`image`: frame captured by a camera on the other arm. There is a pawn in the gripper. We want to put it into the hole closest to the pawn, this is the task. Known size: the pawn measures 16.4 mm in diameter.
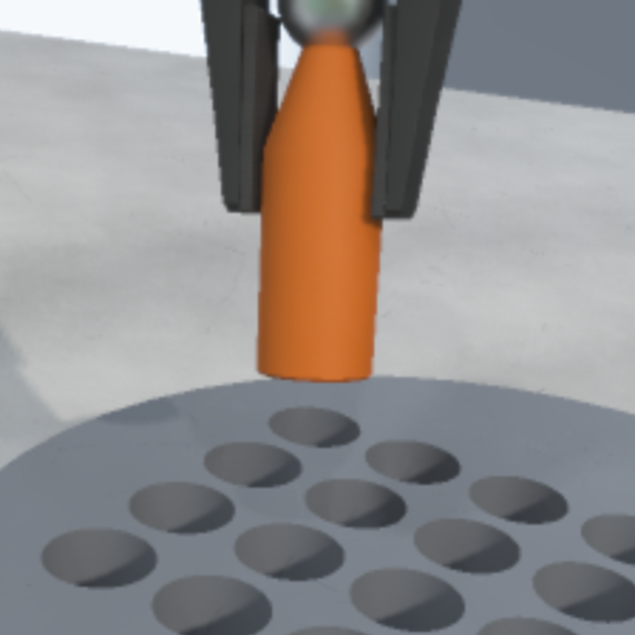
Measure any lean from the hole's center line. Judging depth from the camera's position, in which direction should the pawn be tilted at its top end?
Toward the camera's position
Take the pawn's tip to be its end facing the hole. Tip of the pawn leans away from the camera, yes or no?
No
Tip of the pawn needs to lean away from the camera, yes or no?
Yes
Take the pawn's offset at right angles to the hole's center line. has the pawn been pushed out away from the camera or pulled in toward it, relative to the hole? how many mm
pulled in toward the camera, 2 mm
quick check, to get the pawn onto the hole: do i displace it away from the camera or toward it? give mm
away from the camera, 2 mm
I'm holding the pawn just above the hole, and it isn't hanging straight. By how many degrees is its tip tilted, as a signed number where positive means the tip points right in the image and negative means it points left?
4°
